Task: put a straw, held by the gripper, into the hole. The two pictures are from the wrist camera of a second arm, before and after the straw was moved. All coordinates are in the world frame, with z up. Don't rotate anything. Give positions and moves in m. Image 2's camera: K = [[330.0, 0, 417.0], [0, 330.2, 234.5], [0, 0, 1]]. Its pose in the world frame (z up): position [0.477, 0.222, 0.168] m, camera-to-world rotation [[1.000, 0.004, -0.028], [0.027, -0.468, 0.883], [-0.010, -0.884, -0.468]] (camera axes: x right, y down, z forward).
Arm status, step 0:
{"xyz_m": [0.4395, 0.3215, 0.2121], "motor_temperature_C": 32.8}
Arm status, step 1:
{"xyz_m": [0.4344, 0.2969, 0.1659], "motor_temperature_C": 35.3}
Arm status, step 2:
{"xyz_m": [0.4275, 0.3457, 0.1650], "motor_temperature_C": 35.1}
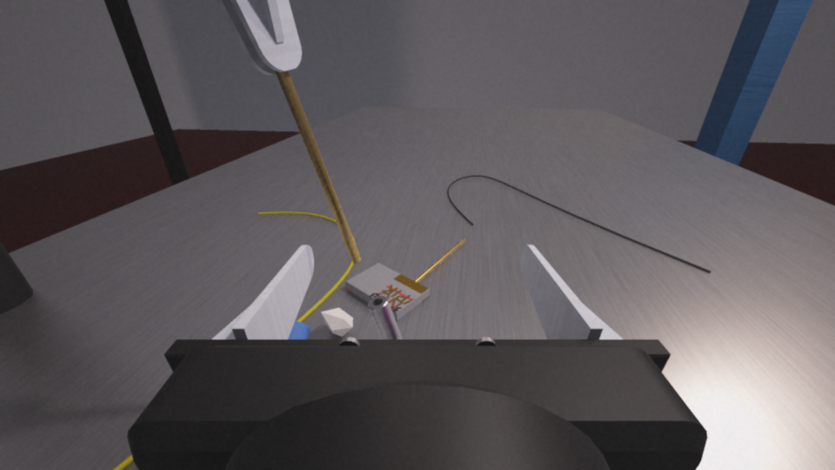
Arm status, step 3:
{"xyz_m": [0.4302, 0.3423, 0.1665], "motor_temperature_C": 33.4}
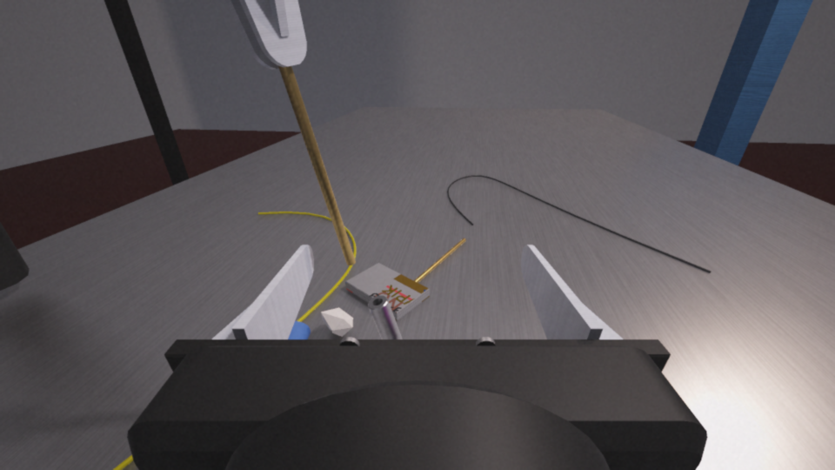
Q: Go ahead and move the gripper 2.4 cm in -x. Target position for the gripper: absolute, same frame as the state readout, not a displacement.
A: [0.4062, 0.3423, 0.1665]
